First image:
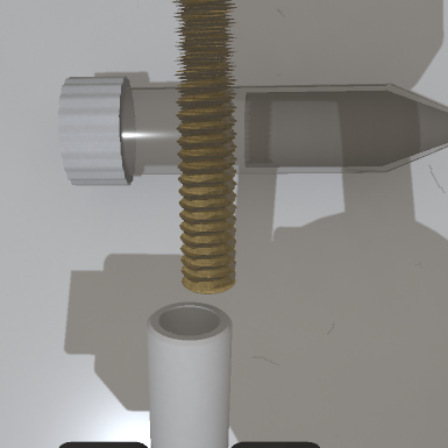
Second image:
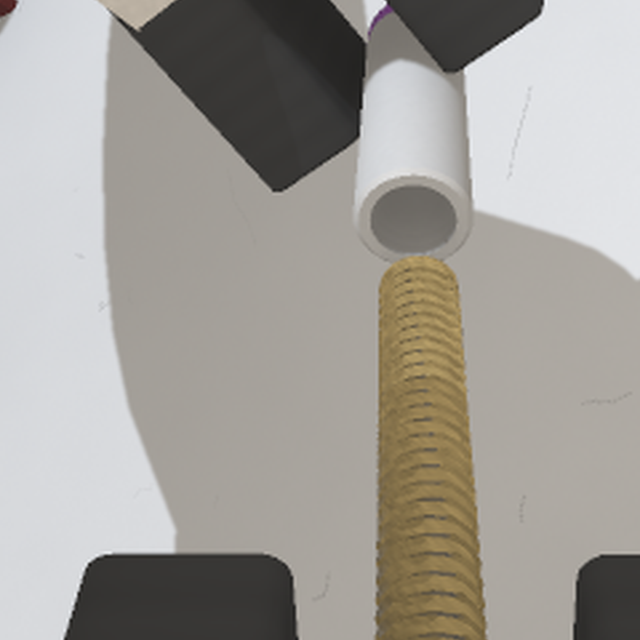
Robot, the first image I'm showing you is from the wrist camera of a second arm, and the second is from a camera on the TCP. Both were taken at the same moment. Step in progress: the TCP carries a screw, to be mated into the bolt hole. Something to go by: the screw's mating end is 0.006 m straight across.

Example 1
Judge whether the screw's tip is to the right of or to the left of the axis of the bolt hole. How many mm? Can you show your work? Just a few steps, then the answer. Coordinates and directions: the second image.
Tip at (418, 285), bolt hole at (413, 221)
Gap along the axis ≈ 2.6 mm
Pushed straight in, it lands at (419, 263)
Its miss has a component of 5.9 px to the right
Scale that way ≈ 13.38 px/mm
Offset = 5.9 / 13.38 = 0.4 mm
Final answer: 0.4 mm right

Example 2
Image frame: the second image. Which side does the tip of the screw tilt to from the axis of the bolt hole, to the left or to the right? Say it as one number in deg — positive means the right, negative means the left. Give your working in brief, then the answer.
Tip at (418, 285)
20 mm back along its center line: (426, 494)
If it were straight, that would be at (418, 497)
The difference has a component of 7.7 px to the right
At about 16.82 px/mm, that's 7.7 / 16.82 = 0.5 mm
Its tail end leans asin(0.5 / 20) = 1° that way, so its tip points to the left
Final answer: -1

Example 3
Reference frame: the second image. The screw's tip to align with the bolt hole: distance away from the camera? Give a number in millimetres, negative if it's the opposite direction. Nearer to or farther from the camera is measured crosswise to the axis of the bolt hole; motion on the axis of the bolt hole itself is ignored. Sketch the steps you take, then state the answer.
The second image: tip at (418, 285), bolt hole at (413, 221)
The first image: tip at (208, 283), bolt hole at (189, 319)
Let g be the gap along the axis, d the offset away from the second image's camera, and s the offset to the right in the second image
s ≈ 0.4 mm
In the second image it looks 4.7 mm out along the axis: 0.58 g + 0.81 d = 4.7
In the first image it looks 3.9 mm out along the axis: 0.87 g + 0.38 d + 0.3 s = 3.9
Solving: g = 2.6 mm, d = 3.9 mm
Final answer: -3.9
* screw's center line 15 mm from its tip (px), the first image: (206, 144)
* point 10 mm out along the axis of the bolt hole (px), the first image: (189, 229)
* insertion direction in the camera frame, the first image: [0.00, 0.93, 0.36]
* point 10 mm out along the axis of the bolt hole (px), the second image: (412, 308)
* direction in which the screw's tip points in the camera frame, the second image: [0.00, -0.48, 0.88]
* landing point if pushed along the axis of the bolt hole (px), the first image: (208, 305)
